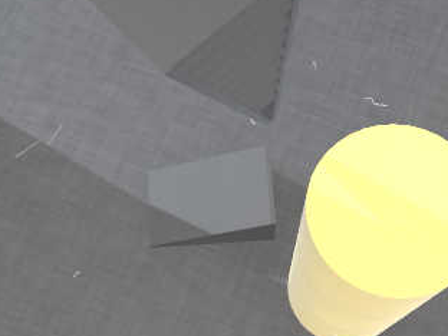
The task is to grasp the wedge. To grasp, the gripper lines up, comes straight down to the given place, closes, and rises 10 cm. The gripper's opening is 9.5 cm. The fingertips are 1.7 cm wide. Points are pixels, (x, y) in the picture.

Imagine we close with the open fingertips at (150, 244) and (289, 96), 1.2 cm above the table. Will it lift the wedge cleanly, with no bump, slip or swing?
No
